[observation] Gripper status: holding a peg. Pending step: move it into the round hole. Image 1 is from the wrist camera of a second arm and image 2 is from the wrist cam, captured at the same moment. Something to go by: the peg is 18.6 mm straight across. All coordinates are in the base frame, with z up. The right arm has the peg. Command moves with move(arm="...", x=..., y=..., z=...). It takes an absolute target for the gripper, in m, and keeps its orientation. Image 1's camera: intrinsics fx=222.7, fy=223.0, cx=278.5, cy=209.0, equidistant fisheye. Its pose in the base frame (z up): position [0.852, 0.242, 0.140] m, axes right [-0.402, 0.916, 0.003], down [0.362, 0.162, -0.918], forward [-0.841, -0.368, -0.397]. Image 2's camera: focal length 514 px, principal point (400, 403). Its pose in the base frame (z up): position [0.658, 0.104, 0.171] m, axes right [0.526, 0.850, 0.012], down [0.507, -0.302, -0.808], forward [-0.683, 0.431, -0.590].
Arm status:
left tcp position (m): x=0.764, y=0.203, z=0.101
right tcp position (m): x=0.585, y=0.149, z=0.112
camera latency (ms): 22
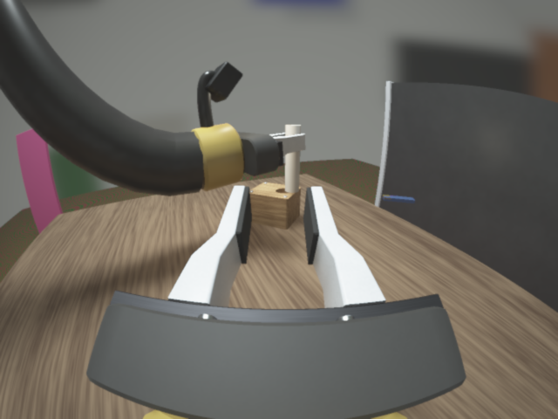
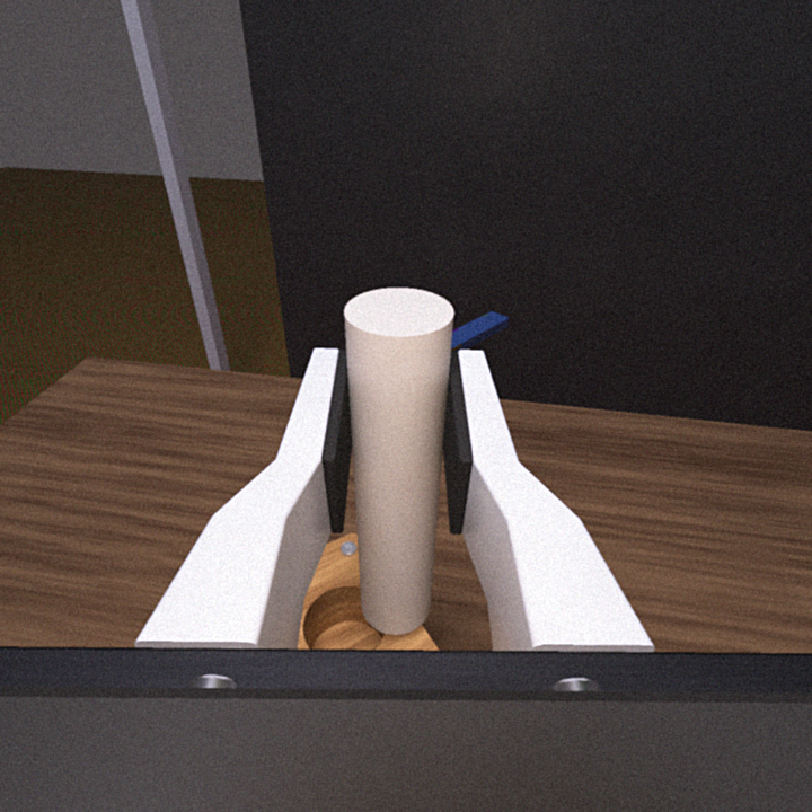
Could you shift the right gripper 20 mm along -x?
move(arm="right", x=0.565, y=0.149, z=0.112)

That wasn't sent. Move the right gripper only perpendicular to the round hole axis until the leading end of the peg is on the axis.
move(arm="right", x=0.581, y=0.135, z=0.112)
